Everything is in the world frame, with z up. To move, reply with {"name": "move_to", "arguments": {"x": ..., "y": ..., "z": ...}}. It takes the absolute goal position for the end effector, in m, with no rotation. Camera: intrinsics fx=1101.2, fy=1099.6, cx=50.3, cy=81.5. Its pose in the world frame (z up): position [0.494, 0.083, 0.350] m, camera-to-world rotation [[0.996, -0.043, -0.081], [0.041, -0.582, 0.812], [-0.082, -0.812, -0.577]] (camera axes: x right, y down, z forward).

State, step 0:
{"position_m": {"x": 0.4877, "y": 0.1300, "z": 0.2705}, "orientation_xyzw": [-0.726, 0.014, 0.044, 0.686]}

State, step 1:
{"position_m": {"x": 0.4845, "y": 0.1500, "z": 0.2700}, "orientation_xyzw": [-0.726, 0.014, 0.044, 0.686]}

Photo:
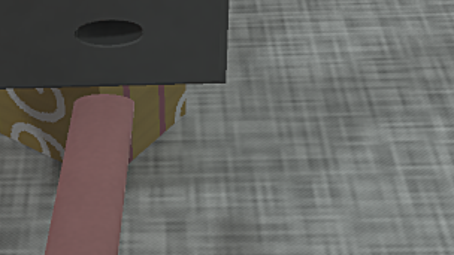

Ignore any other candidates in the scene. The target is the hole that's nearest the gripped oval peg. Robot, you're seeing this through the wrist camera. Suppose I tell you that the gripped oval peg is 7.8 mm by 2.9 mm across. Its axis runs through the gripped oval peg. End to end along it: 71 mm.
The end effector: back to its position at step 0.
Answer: {"name": "move_to", "arguments": {"x": 0.4877, "y": 0.1300, "z": 0.2705}}
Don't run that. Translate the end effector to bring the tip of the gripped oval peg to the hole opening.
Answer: {"name": "move_to", "arguments": {"x": 0.4854, "y": 0.1598, "z": 0.2740}}
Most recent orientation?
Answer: [-0.726, 0.014, 0.044, 0.686]
